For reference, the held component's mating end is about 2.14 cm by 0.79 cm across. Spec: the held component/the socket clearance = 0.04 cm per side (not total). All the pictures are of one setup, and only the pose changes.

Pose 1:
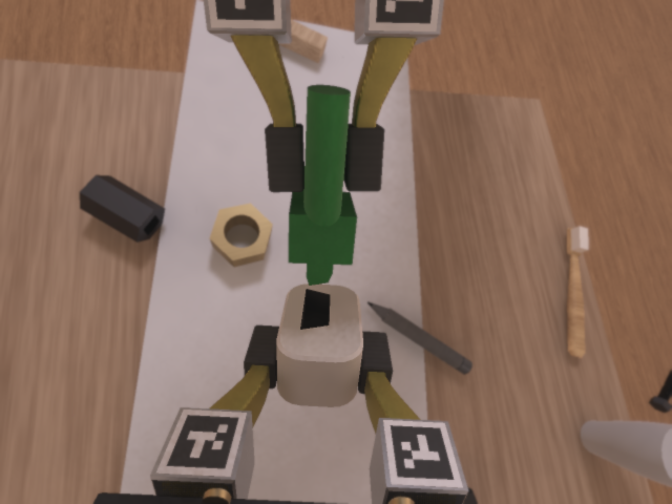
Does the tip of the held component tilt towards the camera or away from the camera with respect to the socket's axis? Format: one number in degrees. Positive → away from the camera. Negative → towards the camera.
0
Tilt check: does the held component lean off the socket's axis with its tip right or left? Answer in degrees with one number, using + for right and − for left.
0

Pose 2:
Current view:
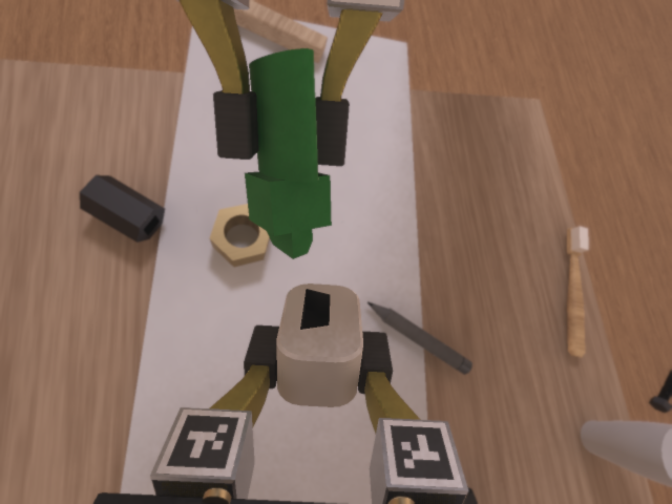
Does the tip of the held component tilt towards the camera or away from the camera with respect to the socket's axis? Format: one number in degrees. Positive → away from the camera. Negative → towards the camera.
-7
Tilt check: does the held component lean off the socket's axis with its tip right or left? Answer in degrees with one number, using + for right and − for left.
5

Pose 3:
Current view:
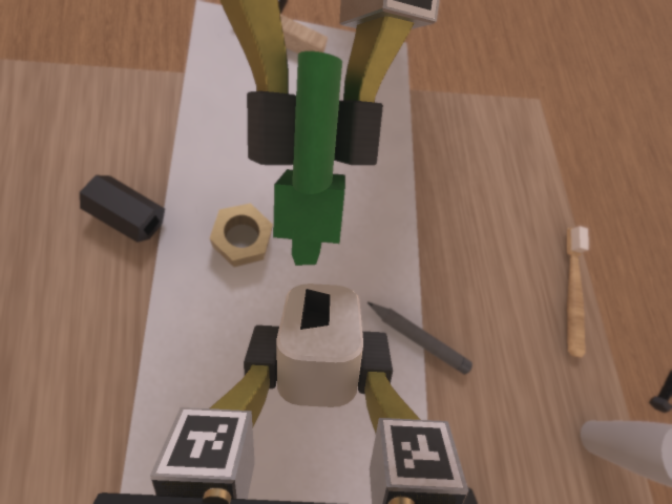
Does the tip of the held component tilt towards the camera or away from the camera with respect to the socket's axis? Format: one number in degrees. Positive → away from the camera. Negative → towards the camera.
-4
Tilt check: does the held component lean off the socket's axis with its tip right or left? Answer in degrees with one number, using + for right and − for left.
-1

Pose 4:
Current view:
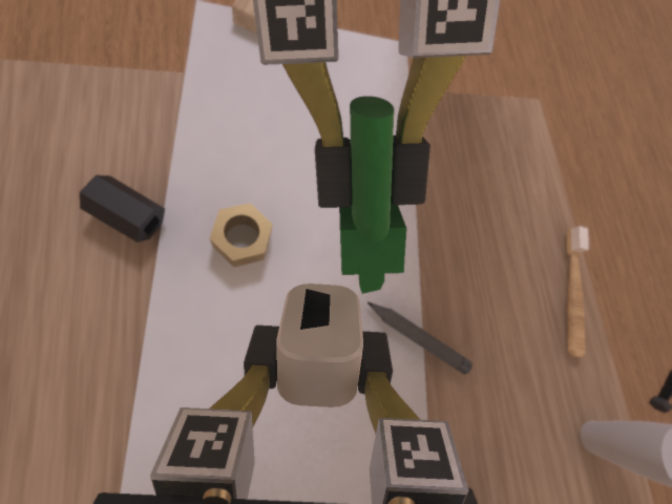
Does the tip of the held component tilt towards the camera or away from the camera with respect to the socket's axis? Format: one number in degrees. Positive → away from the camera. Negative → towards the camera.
3
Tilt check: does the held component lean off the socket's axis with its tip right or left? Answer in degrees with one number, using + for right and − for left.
6

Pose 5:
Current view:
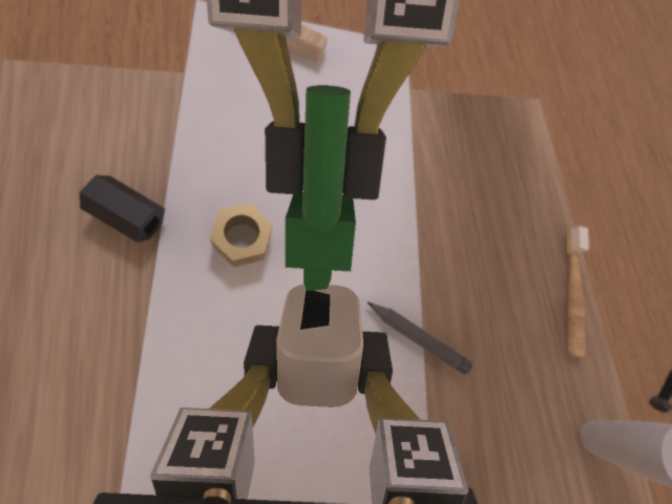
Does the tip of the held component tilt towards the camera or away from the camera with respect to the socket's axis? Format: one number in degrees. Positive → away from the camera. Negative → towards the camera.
0
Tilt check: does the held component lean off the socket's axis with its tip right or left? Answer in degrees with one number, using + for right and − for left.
0
